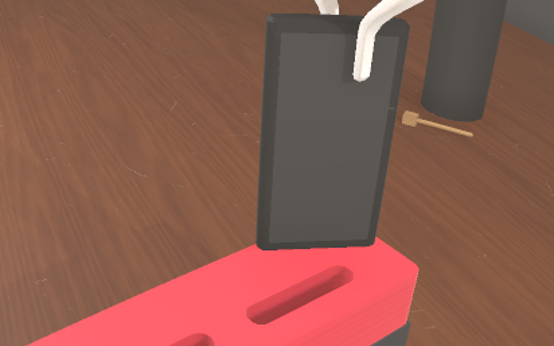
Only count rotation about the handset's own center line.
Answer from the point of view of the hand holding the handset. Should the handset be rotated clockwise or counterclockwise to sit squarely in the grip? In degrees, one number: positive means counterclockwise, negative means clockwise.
+31

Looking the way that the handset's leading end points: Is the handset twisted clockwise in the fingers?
Yes

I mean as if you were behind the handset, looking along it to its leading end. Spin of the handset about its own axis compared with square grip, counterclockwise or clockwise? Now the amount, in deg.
Clockwise, 31°
